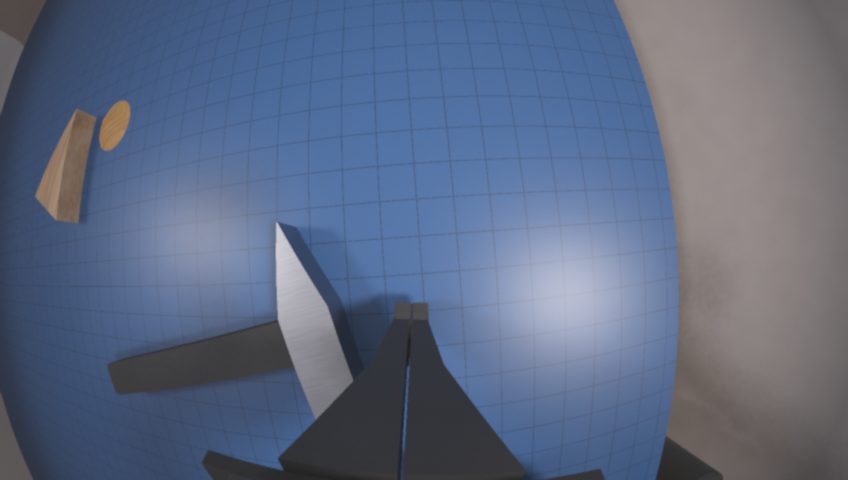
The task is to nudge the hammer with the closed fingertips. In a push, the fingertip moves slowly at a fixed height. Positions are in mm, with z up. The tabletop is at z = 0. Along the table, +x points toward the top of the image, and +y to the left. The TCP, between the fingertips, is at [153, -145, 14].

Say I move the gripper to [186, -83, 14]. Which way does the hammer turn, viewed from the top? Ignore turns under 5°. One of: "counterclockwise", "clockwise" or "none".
counterclockwise

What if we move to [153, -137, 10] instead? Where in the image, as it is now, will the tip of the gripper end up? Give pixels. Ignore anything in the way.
[395, 314]
